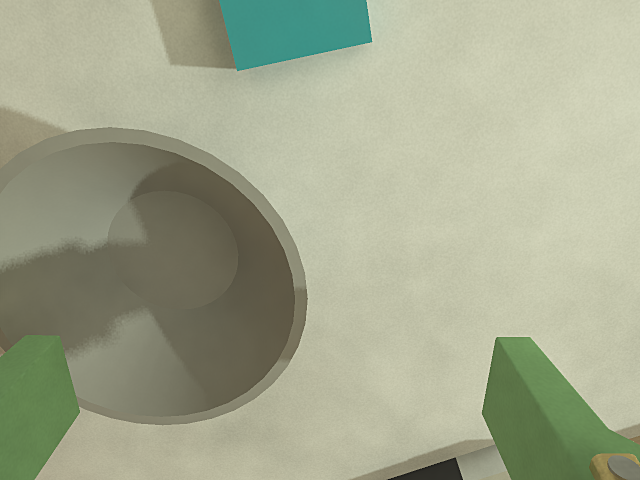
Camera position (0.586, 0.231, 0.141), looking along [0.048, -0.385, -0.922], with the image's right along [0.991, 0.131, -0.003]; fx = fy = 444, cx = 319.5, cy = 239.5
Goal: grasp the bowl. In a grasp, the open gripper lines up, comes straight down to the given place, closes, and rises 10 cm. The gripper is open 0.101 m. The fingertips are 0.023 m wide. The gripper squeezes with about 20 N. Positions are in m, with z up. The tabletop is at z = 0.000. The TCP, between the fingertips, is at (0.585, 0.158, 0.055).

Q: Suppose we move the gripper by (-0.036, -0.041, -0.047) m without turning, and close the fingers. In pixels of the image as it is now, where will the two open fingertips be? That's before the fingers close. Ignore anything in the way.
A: (47, 369) and (319, 370)

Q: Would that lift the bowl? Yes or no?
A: No
